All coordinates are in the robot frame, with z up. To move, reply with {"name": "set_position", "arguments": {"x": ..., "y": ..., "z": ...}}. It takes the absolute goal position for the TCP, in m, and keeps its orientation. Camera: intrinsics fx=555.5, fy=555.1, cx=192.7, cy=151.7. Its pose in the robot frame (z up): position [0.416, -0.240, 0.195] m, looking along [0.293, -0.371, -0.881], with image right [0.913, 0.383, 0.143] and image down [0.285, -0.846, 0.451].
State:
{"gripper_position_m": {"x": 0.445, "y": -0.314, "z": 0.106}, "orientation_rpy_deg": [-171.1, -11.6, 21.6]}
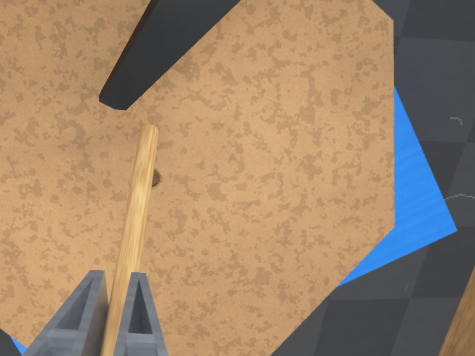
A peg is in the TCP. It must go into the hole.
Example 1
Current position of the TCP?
{"x": 0.445, "y": -0.314, "z": 0.106}

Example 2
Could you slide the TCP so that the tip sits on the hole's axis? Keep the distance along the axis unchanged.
{"name": "set_position", "arguments": {"x": 0.449, "y": -0.327, "z": 0.110}}
